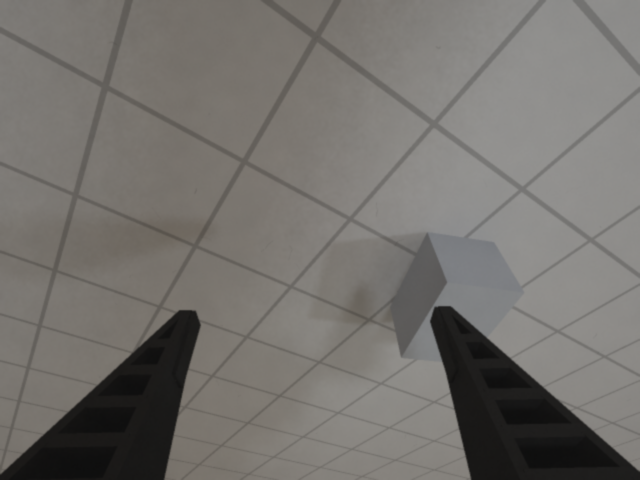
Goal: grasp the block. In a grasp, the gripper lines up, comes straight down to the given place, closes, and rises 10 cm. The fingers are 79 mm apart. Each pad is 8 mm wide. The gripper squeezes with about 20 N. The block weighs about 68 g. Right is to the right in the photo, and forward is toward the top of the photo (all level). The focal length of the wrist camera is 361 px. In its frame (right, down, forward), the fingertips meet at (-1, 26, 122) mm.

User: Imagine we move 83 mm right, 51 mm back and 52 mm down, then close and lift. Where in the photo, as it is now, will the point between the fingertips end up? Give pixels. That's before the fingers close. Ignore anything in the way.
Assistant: (467, 295)

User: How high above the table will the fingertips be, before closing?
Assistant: 11 mm

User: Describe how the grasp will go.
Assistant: It's held firmly, and lifts cleanly.
